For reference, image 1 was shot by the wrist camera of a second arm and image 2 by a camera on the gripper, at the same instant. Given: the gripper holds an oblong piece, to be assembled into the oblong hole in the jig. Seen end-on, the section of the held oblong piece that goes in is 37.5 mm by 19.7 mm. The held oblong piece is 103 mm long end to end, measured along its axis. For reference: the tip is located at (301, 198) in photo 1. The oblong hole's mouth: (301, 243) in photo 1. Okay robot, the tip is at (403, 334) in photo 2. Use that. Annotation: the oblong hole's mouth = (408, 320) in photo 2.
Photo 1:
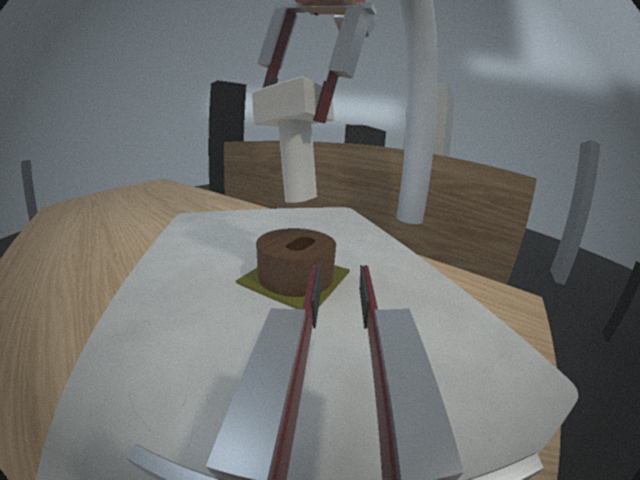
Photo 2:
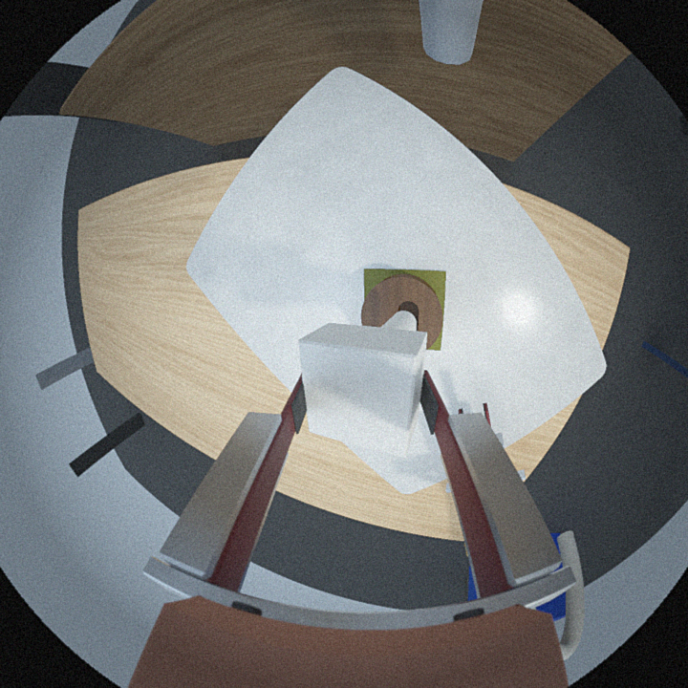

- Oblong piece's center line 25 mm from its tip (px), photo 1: (299, 171)
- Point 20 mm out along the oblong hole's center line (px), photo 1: (301, 223)
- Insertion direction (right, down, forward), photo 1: [-0.06, 0.92, 0.38]
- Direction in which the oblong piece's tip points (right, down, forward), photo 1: [0.07, 0.95, 0.31]
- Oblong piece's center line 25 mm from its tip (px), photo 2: (395, 344)
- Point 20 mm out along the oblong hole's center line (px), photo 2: (407, 326)
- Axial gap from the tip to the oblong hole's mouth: 44 mm
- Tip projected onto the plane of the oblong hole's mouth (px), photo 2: (406, 319)
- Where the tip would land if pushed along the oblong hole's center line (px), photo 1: (300, 242)

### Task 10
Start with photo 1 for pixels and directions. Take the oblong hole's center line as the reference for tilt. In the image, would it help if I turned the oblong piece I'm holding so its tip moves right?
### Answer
No

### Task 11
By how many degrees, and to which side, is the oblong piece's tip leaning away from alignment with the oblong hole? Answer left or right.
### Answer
7 degrees, right

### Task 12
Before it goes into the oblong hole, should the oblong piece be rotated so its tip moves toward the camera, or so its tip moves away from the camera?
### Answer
It should be rotated so its tip moves away from the camera.

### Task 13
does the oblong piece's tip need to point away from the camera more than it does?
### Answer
yes

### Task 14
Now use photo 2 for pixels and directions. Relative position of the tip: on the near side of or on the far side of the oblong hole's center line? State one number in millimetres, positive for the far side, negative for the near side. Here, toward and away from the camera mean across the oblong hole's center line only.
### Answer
0

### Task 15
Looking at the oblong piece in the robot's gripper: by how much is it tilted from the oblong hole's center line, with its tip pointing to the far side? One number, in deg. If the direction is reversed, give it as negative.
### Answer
-1
